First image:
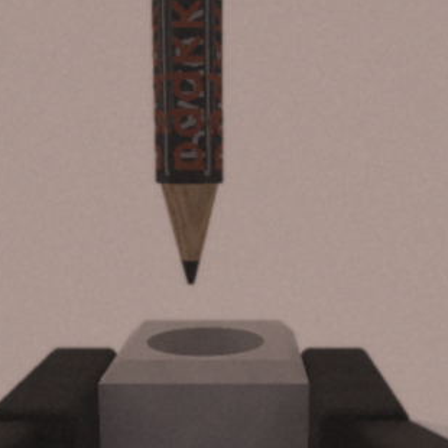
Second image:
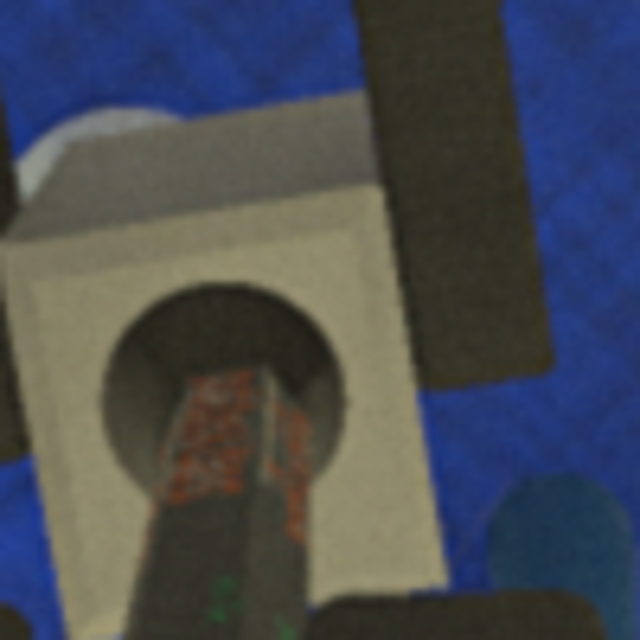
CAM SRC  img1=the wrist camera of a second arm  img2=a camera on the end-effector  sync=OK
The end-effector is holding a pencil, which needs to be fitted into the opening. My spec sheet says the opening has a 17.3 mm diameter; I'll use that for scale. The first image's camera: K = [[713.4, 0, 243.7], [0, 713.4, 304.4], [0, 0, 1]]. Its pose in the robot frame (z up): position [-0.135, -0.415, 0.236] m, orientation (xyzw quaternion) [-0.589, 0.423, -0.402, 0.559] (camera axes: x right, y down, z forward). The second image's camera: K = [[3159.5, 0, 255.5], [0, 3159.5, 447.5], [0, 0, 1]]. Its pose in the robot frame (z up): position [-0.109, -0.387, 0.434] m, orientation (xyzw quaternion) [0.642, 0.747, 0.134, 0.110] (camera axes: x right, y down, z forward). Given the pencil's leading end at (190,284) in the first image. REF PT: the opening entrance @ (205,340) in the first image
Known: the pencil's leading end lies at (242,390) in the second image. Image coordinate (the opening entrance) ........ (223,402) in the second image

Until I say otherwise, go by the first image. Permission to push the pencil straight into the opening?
Yes. It's lined up and straight, so guide it straight in.
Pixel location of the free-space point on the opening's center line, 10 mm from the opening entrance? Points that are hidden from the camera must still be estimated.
(205,273)
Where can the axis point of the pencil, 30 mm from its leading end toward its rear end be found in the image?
(187,62)
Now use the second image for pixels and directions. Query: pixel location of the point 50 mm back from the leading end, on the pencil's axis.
(221,572)
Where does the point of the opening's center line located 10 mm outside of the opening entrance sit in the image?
(219,431)
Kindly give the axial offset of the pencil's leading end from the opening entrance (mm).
9 mm
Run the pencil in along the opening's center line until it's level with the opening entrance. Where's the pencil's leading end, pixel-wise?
(244,366)
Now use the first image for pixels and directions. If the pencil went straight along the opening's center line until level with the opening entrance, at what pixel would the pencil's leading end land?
(191,344)
